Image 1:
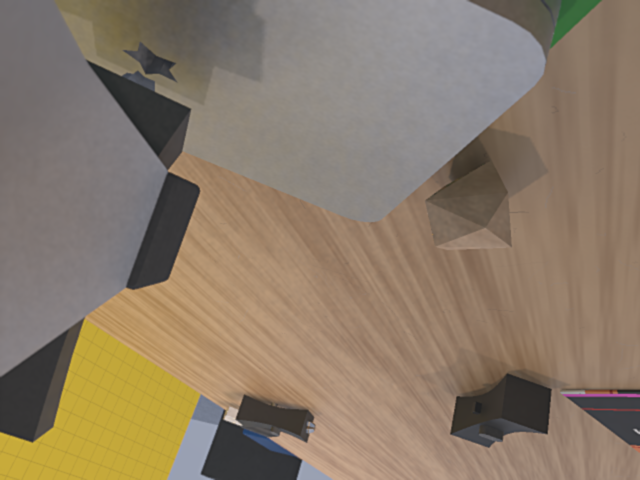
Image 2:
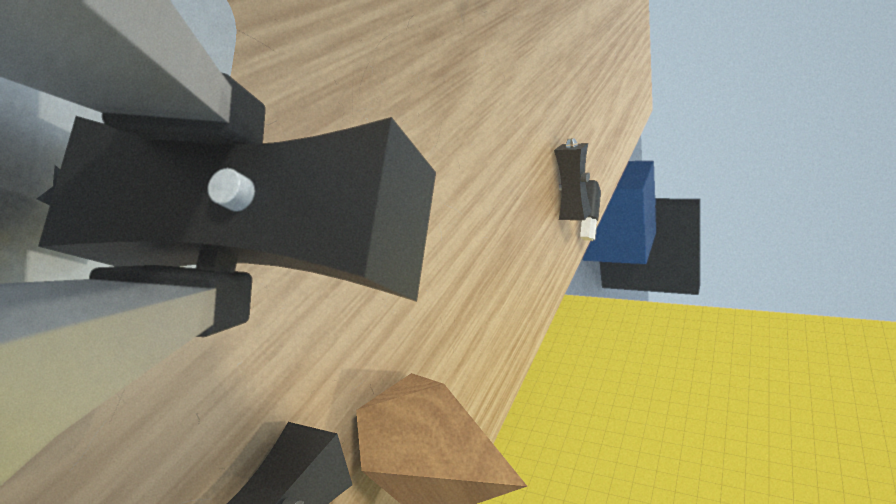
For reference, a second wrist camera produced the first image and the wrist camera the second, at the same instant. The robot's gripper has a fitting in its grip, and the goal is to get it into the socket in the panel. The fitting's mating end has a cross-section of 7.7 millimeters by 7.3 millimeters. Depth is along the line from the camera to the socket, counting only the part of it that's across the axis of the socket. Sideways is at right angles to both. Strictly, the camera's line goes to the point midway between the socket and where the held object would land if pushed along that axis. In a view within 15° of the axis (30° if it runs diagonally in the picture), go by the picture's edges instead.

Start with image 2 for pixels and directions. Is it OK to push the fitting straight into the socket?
No. Turn the fitting 5.8° counterclockwise, as seen from its tail end. Then slide it straight in.
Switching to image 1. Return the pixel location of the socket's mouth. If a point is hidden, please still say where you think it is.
x=152, y=62
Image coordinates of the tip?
x=142, y=79
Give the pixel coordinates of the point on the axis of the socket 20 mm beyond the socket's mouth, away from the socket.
x=96, y=172
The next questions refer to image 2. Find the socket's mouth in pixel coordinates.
x=67, y=195
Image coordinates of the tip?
x=84, y=198
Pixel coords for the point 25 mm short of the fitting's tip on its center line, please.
x=223, y=206
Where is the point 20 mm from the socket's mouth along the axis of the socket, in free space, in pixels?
x=175, y=202
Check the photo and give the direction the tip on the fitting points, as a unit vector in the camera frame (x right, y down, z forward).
[-0.95, -0.07, 0.29]
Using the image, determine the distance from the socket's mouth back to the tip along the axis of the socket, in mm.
3.3
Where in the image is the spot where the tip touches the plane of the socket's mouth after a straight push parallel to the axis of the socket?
x=68, y=197
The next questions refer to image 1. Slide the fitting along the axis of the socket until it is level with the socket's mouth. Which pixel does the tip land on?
x=151, y=62
